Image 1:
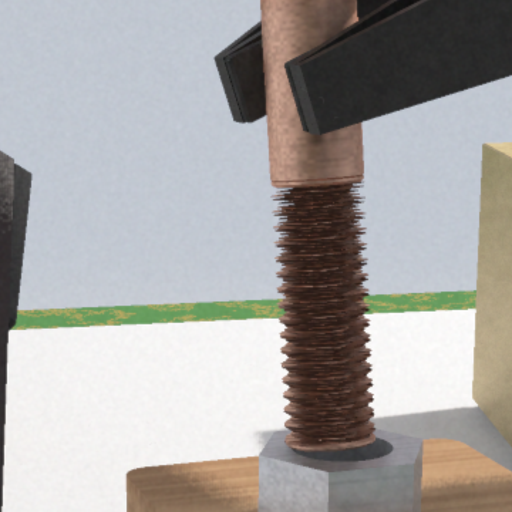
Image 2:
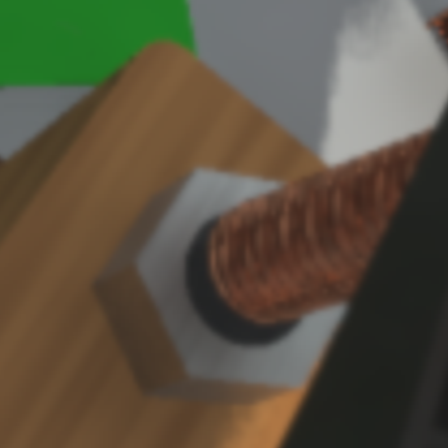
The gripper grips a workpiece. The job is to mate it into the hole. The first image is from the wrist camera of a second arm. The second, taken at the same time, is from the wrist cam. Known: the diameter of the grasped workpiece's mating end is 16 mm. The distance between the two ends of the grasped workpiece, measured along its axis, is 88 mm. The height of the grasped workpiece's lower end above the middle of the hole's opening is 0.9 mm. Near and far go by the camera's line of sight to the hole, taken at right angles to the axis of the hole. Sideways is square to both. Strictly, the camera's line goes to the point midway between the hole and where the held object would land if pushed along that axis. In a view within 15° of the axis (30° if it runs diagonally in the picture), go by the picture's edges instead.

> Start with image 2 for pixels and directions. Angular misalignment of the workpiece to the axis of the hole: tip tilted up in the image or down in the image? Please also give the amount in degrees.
Up, 4.3°

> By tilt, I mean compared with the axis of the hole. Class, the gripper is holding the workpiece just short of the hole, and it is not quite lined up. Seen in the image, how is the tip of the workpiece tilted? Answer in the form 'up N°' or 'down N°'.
up 4.3°

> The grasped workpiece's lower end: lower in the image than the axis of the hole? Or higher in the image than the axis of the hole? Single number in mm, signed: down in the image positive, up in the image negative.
-1

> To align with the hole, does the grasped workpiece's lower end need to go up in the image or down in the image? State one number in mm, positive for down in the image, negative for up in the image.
1

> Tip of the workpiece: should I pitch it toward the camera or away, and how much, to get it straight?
Away, 4.4°

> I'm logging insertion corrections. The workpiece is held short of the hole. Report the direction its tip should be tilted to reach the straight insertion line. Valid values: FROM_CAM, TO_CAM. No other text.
FROM_CAM
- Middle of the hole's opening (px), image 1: (342, 447)
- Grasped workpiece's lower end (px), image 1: (330, 443)
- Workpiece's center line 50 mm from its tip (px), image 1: (315, 145)
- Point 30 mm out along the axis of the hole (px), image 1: (345, 273)
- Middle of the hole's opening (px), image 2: (249, 277)
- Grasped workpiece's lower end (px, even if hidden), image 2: (260, 262)
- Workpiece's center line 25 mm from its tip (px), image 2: (382, 220)
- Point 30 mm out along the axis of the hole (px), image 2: (374, 216)
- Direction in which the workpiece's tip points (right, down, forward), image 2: [-0.65, 0.23, 0.72]
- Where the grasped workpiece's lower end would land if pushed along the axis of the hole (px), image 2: (256, 264)
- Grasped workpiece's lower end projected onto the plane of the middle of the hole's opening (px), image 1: (330, 448)
